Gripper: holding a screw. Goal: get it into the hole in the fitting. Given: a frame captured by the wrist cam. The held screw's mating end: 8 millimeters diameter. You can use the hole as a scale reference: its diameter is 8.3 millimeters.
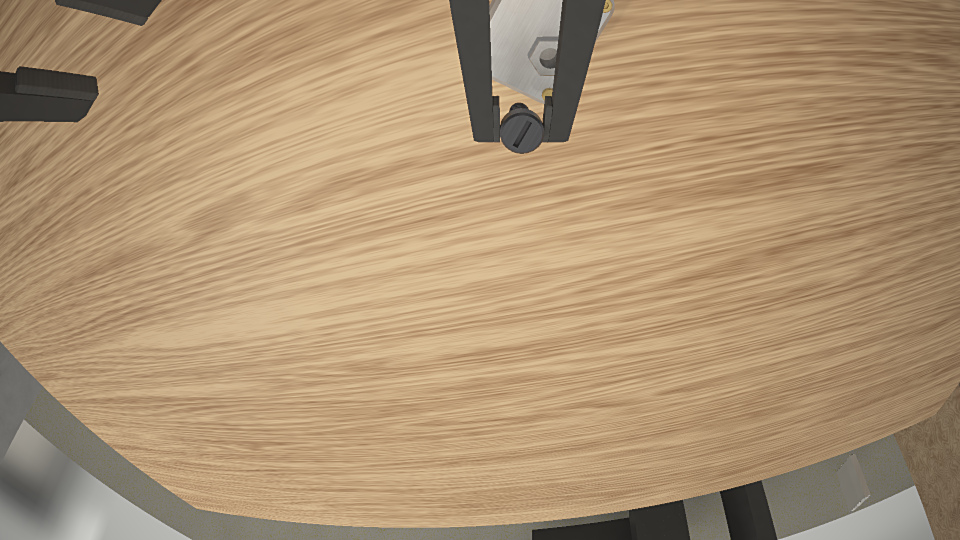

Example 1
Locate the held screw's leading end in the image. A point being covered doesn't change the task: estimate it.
(519, 111)
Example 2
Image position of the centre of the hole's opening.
(550, 58)
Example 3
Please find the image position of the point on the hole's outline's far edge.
(552, 68)
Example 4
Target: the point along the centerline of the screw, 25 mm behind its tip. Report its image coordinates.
(522, 133)
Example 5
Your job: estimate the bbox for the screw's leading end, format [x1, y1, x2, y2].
[509, 102, 528, 120]
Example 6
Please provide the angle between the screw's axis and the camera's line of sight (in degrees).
17 deg
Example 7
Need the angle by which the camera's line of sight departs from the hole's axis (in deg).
15 deg
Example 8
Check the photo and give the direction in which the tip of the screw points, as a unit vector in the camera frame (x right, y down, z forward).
[0.04, -0.60, 0.80]
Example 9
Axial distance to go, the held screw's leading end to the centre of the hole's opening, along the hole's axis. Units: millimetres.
Hard to tell from nearly end-on: probably 0 to 18 mm. A look from the side would settle it.
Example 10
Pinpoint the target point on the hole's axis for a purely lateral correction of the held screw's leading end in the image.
(551, 60)
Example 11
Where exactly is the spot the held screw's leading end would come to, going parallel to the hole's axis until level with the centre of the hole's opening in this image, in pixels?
(518, 109)
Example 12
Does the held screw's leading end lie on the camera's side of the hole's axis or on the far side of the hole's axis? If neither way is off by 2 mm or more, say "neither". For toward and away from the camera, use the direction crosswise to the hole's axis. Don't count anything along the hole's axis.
Far side
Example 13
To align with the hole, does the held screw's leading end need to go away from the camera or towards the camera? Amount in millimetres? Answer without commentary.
Towards, 17.5 mm
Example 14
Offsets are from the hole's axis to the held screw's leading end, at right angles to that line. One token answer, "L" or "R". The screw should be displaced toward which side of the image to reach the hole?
R
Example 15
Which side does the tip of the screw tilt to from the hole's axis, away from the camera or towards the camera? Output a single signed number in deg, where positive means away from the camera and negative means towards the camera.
3
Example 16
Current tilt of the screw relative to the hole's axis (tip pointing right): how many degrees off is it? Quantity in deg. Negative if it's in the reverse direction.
-1
